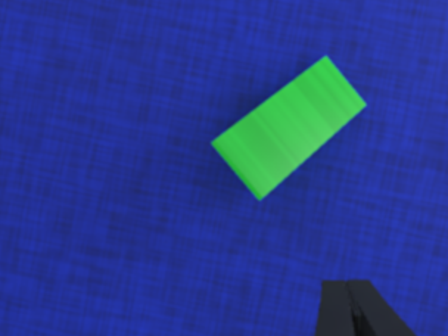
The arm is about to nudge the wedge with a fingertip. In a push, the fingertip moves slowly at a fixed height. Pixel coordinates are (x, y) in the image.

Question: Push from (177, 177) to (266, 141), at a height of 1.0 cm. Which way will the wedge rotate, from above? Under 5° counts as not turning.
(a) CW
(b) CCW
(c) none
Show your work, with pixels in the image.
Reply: In the image, it goes mostly right.
The center of mass is at (279, 136).
The push's line passes through the center of mass.
Pushing right, through the center of mass, slides it with almost no turn.
Answer: c
